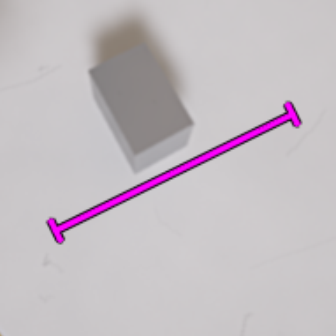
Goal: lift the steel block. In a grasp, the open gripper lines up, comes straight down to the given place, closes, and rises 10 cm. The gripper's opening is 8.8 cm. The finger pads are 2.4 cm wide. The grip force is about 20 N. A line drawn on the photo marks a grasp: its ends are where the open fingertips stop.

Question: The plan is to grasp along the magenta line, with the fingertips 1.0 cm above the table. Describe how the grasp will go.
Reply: It's held firmly, and lifts cleanly.
